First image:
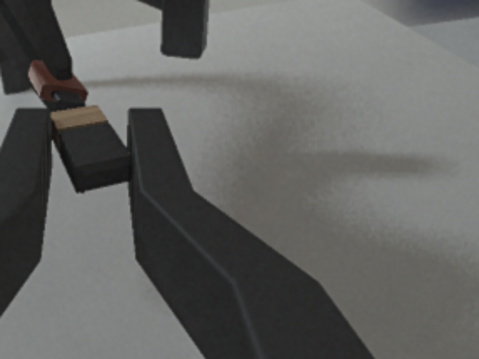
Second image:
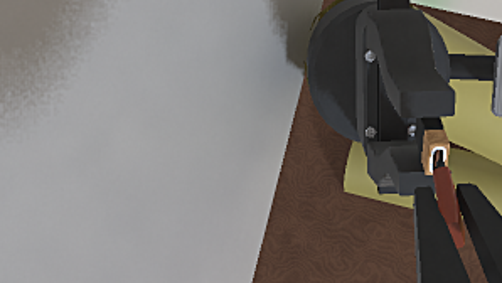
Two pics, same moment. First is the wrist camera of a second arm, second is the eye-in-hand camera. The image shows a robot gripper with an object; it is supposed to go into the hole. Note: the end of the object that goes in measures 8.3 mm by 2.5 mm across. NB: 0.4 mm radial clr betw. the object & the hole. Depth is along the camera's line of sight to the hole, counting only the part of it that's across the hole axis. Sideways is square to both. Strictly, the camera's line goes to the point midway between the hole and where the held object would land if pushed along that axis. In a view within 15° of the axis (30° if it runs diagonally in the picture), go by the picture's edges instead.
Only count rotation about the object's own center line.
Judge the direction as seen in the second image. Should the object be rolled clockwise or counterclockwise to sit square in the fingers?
clockwise

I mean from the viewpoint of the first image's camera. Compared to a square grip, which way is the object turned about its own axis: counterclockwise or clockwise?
clockwise
